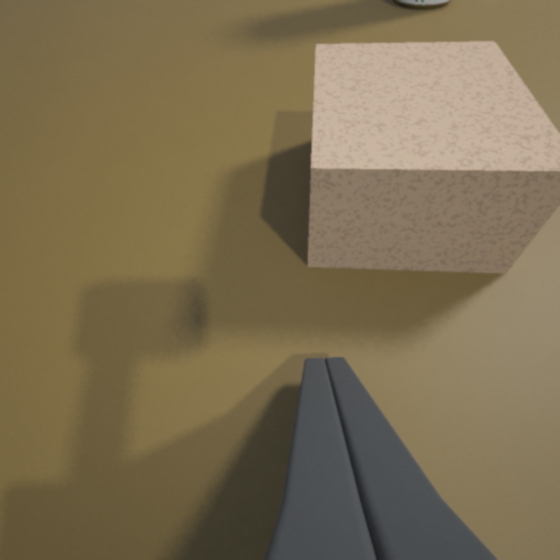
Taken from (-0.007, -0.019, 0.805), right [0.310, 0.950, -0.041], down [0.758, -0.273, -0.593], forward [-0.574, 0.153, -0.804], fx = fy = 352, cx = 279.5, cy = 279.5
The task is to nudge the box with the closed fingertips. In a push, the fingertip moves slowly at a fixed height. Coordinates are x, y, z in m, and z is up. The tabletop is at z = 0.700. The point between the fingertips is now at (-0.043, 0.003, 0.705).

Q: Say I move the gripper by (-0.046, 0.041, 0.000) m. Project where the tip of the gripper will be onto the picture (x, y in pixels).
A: (376, 229)

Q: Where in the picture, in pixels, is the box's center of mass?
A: (404, 150)

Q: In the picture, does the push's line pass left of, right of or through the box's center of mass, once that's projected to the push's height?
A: Through it

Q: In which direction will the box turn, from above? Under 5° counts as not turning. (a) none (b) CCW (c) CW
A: a

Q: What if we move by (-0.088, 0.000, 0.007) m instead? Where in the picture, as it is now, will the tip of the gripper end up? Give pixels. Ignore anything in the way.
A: (246, 175)
